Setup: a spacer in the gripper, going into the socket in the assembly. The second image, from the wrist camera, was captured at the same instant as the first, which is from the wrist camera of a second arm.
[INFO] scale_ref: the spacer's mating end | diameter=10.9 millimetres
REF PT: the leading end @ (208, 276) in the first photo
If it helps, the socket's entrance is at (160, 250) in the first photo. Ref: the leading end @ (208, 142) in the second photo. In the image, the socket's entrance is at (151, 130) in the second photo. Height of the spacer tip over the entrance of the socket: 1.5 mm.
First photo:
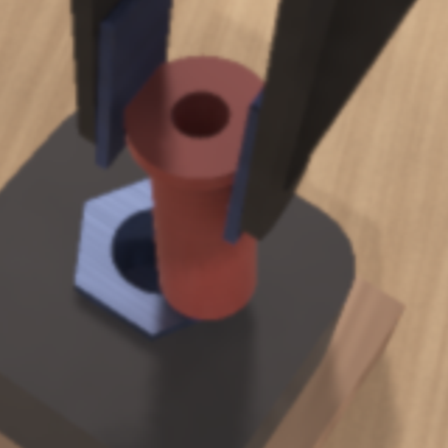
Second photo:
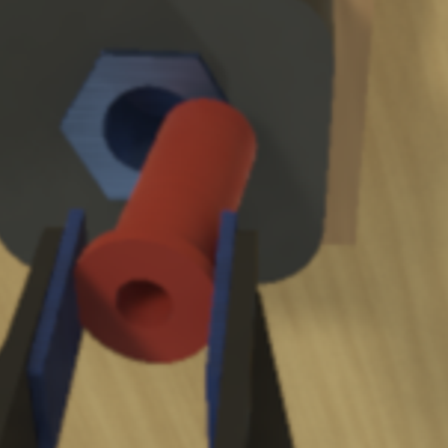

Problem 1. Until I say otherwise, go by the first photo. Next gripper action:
Swing the spacer's back end 8° to the right, pivoting on its leading end. Move the spacer 6 mm to the left and 3 mm away from the viewer. Then guide it straight in.
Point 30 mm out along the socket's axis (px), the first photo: (183, 102)
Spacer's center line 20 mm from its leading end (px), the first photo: (203, 176)
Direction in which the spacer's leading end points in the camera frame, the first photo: [0.01, 0.61, 0.79]
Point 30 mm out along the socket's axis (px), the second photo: (118, 280)
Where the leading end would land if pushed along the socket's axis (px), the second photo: (209, 135)
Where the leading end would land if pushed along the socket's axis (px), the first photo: (206, 282)

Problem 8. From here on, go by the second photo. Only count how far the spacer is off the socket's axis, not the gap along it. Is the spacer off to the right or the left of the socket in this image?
The right
